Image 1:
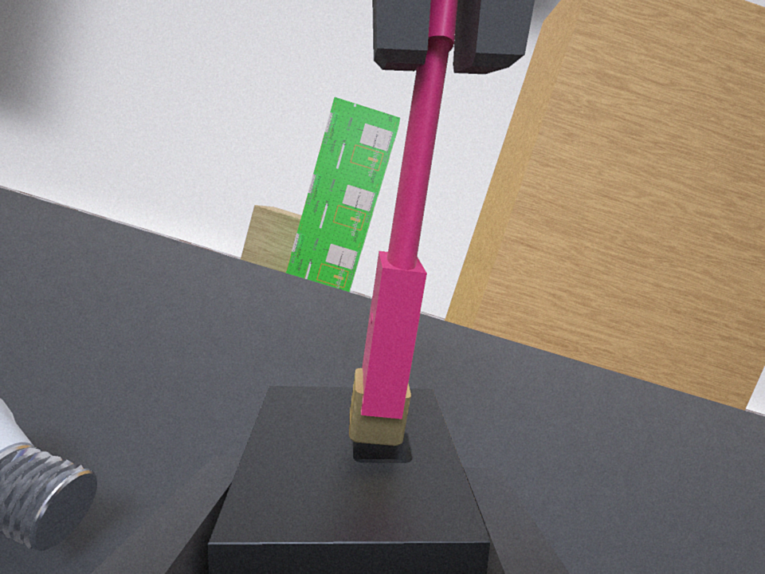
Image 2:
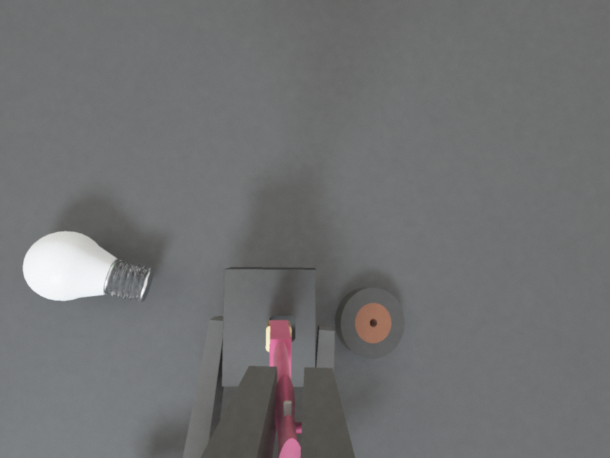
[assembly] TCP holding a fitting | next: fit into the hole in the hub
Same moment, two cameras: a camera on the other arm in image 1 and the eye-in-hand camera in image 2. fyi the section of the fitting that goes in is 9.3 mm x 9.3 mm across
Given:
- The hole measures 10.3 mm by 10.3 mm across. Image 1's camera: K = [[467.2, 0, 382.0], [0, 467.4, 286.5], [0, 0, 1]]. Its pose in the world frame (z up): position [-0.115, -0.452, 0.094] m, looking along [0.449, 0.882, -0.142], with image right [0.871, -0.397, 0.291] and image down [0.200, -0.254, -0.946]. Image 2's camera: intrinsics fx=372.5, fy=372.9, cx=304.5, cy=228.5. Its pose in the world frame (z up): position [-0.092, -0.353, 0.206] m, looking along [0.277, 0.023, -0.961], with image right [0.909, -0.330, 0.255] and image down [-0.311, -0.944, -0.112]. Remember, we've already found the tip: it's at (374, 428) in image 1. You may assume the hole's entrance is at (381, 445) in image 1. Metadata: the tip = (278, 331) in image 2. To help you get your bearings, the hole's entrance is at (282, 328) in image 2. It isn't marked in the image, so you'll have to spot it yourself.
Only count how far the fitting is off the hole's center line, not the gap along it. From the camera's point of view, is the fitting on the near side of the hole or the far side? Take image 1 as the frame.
The near side.
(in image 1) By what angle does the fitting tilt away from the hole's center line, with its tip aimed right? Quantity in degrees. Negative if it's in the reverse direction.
-5
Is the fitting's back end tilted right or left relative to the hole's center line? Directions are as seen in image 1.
right
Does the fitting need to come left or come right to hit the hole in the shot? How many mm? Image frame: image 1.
Right, 1.4 mm
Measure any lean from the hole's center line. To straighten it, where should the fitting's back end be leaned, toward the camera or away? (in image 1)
It should be leaned away from the camera.
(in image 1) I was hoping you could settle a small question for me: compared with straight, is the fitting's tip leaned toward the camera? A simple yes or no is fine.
No
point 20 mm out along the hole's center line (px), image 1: (387, 340)
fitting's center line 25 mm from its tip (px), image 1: (395, 295)
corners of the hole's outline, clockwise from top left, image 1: (352, 429), (406, 430), (413, 462), (353, 462)
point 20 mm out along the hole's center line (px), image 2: (279, 340)
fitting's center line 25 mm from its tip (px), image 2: (279, 352)
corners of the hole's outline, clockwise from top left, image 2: (269, 315), (295, 315), (295, 341), (269, 341)
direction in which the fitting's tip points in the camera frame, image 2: [-0.09, 0.00, 1.00]
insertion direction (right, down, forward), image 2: [-0.01, 0.06, 1.00]
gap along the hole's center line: 3.6 mm
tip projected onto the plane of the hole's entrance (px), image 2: (278, 330)
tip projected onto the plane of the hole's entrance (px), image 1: (373, 447)
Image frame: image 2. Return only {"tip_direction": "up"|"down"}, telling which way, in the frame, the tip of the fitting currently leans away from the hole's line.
{"tip_direction": "up"}
